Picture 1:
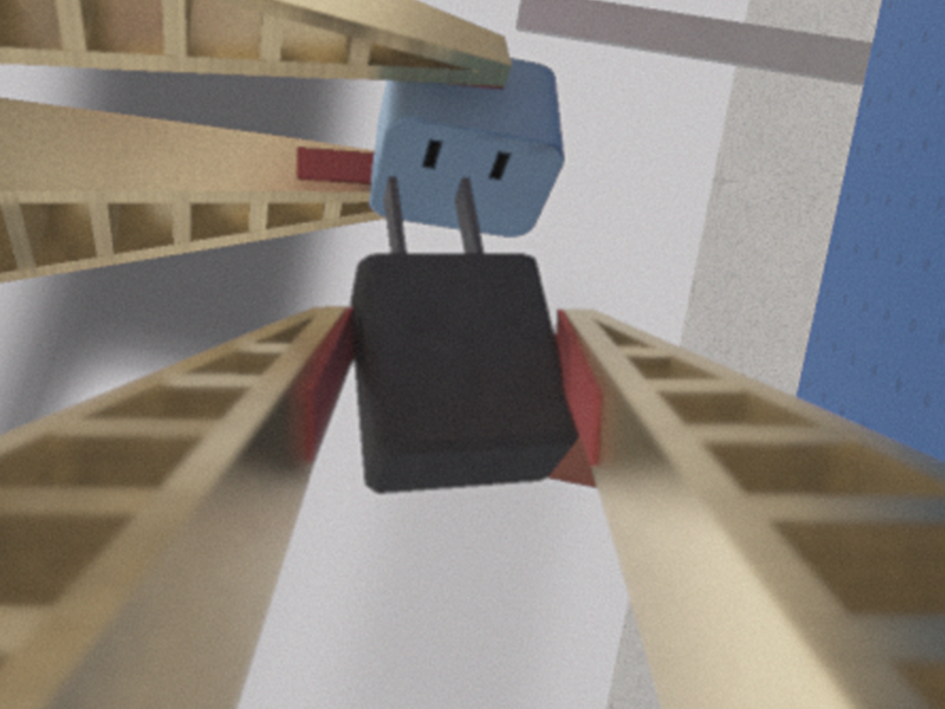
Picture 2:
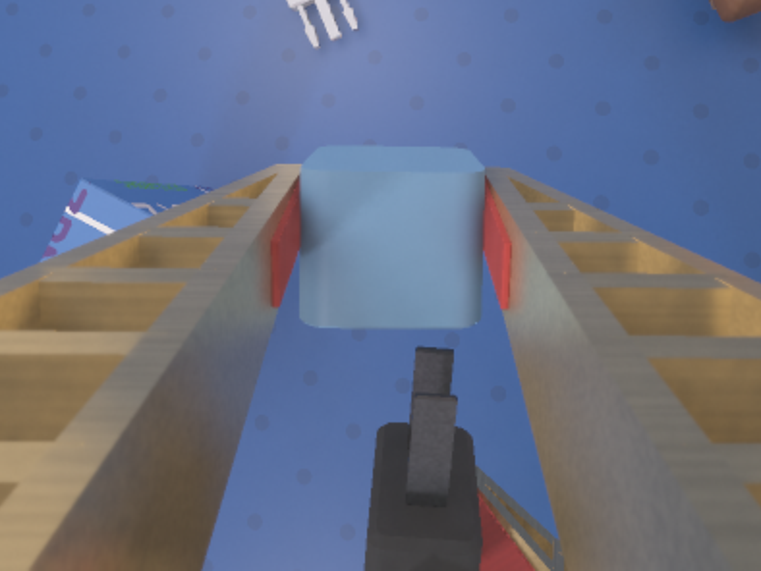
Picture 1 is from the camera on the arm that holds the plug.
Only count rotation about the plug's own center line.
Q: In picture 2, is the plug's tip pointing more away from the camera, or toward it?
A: Toward
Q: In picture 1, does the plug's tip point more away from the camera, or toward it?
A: Away
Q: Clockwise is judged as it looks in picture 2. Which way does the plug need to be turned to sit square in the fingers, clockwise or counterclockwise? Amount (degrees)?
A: 11 deg clockwise
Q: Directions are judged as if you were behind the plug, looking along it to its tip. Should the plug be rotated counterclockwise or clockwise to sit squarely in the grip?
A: Counterclockwise
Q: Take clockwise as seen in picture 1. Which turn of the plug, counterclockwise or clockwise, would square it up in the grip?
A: Counterclockwise
